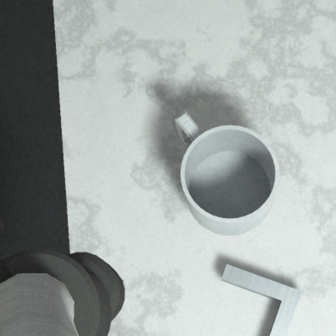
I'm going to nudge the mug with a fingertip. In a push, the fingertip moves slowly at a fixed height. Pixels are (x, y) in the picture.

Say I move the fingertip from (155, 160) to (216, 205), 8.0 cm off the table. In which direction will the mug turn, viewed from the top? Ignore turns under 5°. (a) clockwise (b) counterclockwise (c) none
b
